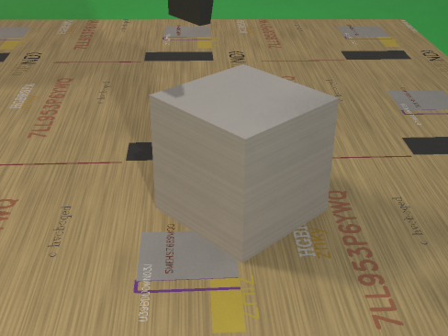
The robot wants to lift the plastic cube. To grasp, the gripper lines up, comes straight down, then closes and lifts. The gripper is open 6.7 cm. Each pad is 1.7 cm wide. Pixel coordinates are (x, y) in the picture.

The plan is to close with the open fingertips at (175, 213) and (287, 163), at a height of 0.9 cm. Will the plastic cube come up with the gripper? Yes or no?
Yes
